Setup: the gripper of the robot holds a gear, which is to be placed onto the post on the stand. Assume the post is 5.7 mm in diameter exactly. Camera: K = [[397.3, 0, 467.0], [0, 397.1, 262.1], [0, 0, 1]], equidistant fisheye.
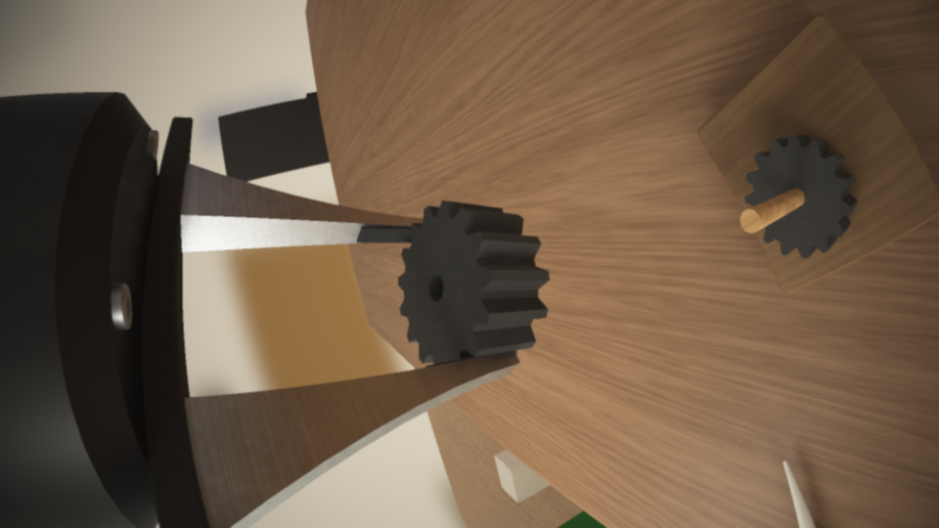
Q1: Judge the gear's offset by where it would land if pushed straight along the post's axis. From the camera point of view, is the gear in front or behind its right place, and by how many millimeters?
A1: Behind, 43.6 mm
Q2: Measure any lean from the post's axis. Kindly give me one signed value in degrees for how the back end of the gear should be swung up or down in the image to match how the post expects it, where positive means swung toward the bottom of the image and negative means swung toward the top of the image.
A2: +13°
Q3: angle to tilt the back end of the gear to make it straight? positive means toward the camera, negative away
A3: -15°
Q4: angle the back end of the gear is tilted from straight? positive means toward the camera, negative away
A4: +15°
